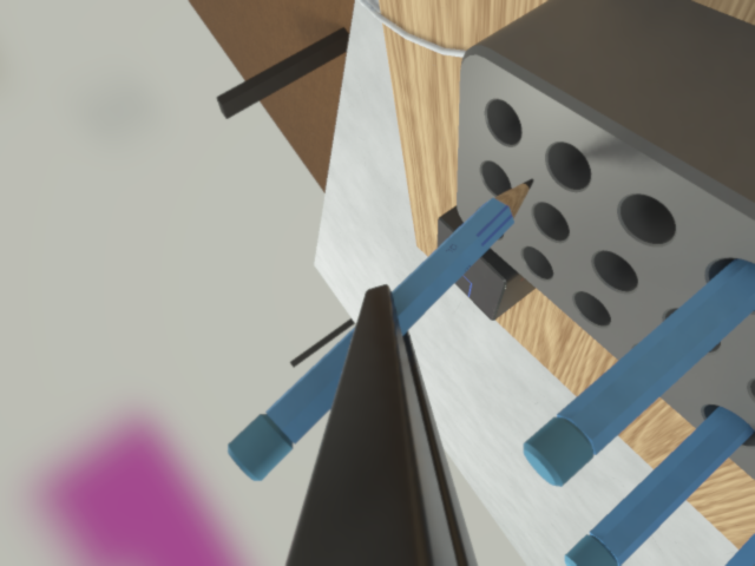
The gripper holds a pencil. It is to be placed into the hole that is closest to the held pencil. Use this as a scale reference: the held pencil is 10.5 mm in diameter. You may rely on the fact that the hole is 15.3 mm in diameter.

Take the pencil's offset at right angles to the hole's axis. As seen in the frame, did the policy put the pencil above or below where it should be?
Above
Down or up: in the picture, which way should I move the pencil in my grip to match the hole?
down
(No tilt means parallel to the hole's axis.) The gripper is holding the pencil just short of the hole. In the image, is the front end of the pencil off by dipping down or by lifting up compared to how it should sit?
up
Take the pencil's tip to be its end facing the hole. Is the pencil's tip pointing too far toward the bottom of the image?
No
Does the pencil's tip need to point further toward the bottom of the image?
Yes
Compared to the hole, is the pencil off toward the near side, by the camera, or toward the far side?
Toward the far side, 3 mm.
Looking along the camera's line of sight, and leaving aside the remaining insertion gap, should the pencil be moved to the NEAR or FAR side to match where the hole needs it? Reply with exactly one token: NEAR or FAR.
NEAR
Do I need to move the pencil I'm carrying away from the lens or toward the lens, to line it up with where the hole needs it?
I need to move it toward the lens.
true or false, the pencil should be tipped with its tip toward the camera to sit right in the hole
true
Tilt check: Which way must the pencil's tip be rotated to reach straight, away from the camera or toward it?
The tip must be rotated 8° toward the camera.
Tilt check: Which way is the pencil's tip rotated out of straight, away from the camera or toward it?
The tip is rotated 8° away from the camera.
